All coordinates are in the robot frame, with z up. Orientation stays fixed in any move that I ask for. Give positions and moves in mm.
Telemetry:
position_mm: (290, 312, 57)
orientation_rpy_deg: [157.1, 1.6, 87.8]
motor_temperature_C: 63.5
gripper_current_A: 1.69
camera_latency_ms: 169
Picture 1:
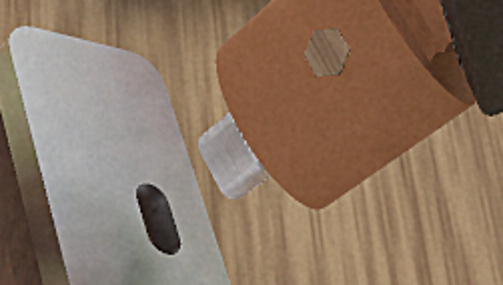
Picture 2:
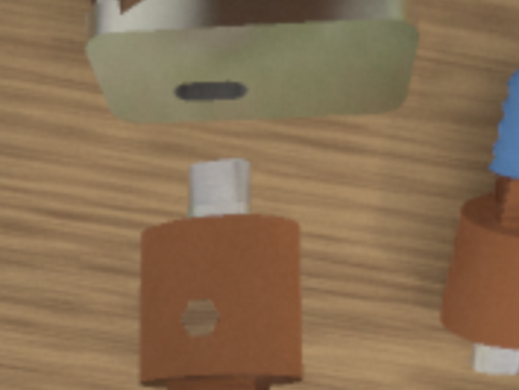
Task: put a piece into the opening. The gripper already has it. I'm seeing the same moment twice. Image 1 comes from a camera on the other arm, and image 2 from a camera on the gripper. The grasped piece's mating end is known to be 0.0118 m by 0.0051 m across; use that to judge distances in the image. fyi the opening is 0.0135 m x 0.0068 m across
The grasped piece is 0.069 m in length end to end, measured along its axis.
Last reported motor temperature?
63.5 C
